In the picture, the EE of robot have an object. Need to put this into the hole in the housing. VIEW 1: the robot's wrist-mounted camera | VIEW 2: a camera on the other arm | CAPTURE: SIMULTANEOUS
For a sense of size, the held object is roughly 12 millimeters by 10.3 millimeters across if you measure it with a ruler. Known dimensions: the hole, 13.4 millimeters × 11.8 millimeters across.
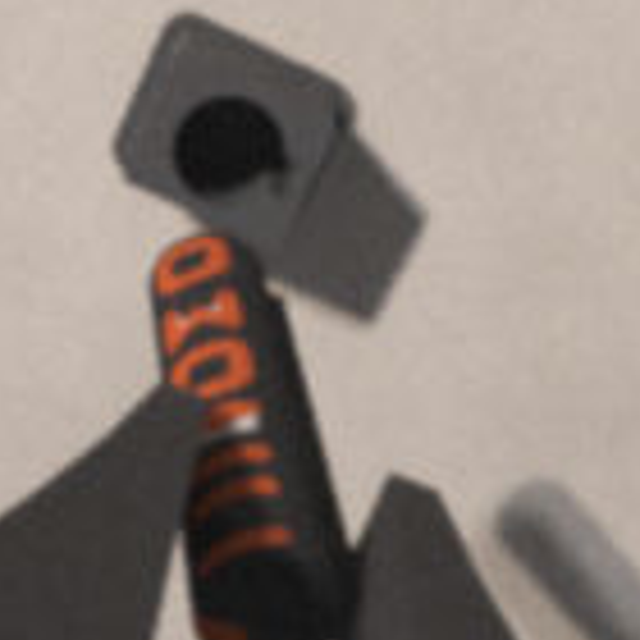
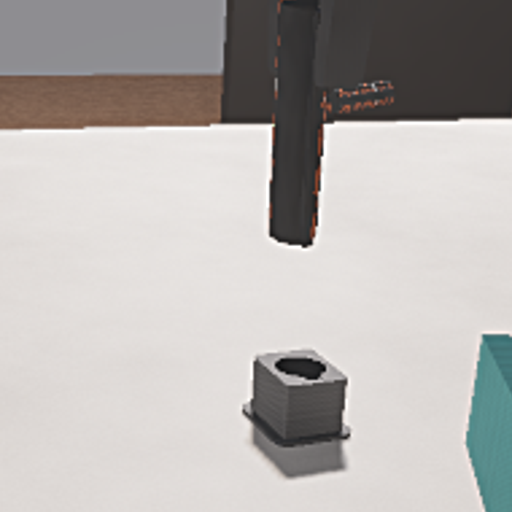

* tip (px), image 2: [292, 234]
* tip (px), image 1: [206, 284]
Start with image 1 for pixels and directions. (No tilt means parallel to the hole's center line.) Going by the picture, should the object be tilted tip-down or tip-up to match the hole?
tip-down
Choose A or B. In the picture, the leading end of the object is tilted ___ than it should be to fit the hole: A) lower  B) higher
B
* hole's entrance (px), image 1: [229, 152]
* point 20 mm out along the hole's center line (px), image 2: [307, 281]
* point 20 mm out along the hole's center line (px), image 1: [225, 197]
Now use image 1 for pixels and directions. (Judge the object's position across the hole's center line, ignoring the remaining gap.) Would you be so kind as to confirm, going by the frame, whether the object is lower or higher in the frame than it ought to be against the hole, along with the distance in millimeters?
Lower, 5.1 mm
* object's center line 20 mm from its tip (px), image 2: [297, 144]
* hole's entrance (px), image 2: [300, 366]
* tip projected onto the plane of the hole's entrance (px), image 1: [215, 200]
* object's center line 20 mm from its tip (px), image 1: [228, 396]
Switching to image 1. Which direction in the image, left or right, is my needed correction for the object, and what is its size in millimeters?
Right, 1.5 mm
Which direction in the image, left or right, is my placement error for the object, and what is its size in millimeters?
Left, 1.5 mm
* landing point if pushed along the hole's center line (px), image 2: [280, 370]
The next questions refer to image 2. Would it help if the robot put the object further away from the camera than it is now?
Yes
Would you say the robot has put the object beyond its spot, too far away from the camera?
No
